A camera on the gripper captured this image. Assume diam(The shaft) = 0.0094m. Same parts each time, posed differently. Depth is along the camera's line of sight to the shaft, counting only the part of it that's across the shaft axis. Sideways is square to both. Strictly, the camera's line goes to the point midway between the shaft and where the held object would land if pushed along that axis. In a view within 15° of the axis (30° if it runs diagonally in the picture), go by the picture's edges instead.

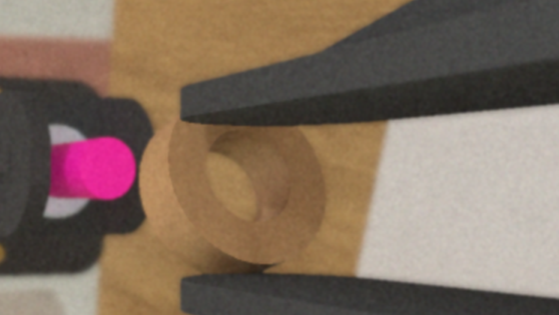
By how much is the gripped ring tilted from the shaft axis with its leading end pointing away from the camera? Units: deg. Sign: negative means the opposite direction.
-0.9
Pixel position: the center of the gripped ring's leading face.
(216, 195)
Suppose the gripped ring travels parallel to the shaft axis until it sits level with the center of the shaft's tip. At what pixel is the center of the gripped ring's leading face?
(121, 195)

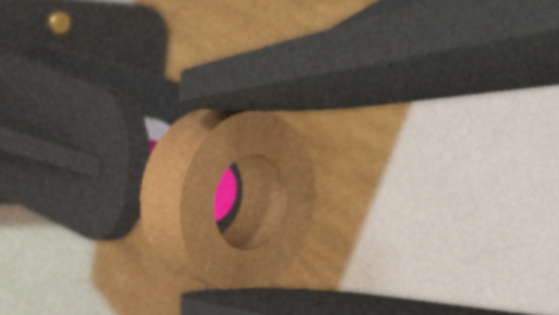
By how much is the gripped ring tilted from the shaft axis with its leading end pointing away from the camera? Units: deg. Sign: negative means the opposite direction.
-7.2
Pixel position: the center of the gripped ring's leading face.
(208, 194)
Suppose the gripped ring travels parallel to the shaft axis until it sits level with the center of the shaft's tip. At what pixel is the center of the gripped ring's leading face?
(159, 174)

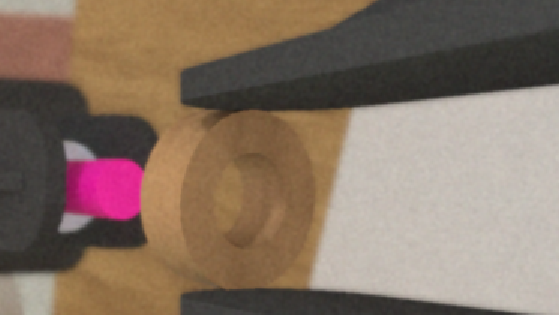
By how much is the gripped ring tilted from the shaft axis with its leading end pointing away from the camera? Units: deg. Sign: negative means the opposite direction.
-6.3
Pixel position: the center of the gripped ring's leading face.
(208, 195)
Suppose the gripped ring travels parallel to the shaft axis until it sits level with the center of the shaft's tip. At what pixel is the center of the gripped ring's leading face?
(100, 189)

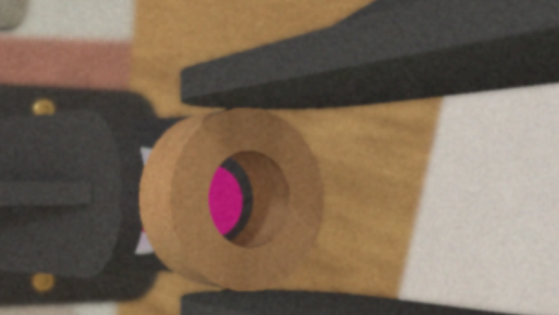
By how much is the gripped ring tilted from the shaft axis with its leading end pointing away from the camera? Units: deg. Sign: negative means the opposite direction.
-0.4
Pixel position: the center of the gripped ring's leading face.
(214, 198)
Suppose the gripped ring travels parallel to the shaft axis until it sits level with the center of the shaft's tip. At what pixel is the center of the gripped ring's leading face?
(205, 198)

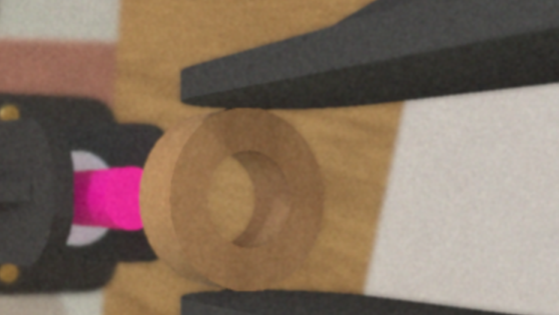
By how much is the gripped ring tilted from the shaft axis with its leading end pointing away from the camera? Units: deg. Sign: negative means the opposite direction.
0.0
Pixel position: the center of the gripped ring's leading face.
(214, 198)
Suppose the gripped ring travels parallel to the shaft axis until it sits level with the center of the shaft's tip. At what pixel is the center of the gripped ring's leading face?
(132, 198)

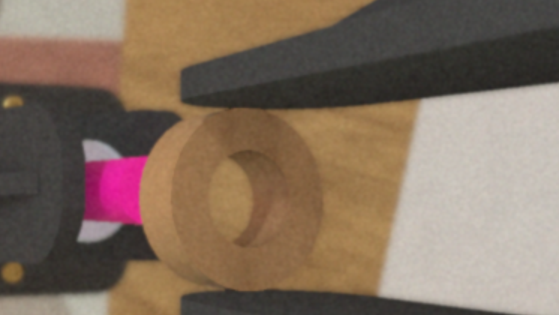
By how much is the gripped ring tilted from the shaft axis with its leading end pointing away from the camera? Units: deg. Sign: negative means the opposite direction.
-1.3
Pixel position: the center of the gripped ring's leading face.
(214, 200)
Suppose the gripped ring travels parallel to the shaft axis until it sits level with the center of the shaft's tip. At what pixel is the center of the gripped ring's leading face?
(172, 199)

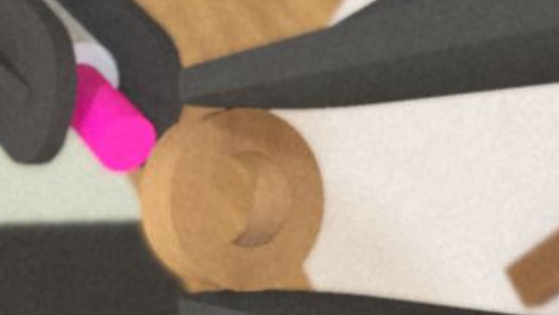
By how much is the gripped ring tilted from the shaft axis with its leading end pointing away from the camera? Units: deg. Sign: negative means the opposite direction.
+22.4
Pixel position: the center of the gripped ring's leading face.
(214, 198)
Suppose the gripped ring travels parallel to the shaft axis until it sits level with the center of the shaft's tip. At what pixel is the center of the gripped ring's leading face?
(140, 121)

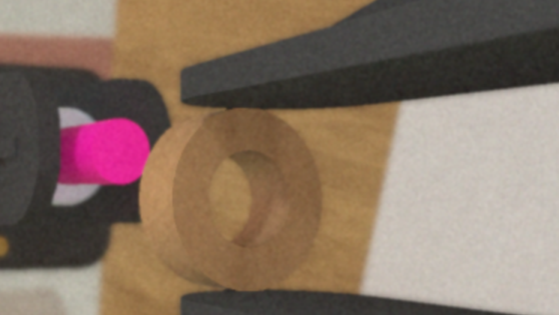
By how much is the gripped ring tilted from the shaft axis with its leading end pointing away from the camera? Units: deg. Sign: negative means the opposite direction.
-2.4
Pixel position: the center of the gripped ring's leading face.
(213, 199)
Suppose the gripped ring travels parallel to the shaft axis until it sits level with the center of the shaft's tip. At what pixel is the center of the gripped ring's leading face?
(146, 199)
